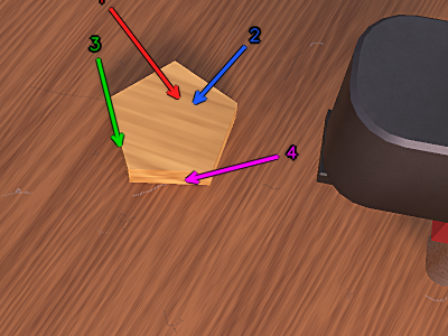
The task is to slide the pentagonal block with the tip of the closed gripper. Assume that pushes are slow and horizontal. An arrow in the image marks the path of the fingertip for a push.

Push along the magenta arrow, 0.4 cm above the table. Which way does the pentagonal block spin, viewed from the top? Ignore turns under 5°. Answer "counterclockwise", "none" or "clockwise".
clockwise
